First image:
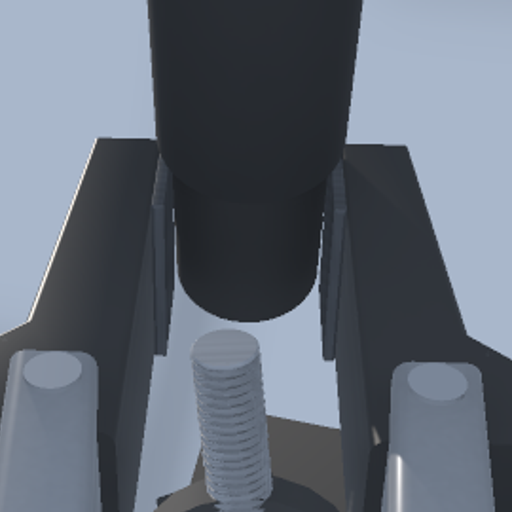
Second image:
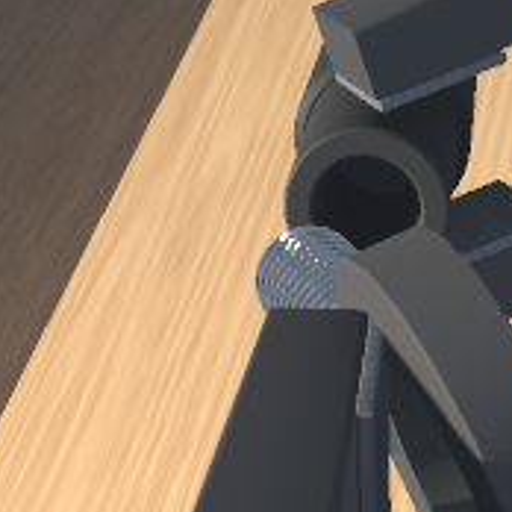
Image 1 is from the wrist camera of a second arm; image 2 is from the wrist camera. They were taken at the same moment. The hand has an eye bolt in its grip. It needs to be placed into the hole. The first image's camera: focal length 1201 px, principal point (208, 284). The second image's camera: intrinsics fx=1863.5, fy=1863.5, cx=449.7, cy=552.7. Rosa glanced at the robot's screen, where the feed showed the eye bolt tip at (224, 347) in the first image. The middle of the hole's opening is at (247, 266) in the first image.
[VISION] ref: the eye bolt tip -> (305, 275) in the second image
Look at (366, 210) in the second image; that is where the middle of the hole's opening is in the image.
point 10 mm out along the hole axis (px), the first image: (245, 313)
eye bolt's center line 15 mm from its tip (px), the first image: (233, 432)
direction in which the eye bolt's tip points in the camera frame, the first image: [-0.09, -0.85, -0.52]
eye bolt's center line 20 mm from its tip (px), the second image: (376, 354)
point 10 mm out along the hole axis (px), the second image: (358, 244)
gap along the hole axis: 23 mm
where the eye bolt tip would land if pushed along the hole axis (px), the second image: (328, 193)
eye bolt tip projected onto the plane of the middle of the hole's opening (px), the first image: (225, 245)

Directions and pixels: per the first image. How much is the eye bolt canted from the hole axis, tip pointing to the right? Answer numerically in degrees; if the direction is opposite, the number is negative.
-5

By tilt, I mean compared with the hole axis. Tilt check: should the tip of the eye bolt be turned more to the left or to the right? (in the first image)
right

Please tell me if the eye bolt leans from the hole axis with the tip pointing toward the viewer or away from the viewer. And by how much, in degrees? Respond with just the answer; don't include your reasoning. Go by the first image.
away, 22 degrees

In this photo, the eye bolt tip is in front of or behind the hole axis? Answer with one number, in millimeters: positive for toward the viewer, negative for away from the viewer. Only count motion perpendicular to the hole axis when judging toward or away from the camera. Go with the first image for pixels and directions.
-3

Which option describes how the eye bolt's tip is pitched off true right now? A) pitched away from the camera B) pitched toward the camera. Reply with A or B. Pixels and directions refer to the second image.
A
